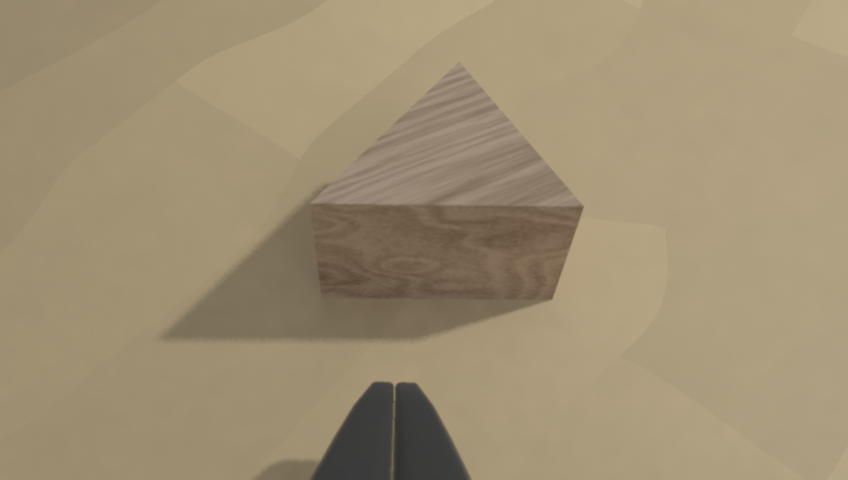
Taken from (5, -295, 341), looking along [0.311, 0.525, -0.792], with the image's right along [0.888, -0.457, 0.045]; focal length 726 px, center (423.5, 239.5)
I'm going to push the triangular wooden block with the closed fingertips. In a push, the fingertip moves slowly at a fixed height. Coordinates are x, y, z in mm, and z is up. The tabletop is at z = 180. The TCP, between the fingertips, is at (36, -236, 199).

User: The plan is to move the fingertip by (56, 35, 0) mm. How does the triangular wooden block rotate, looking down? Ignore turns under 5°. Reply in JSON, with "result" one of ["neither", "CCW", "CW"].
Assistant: {"result": "CCW"}

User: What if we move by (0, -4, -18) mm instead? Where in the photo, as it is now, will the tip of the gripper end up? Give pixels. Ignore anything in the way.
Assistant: (400, 448)

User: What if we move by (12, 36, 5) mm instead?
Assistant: (375, 244)

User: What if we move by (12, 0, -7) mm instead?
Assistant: (443, 392)
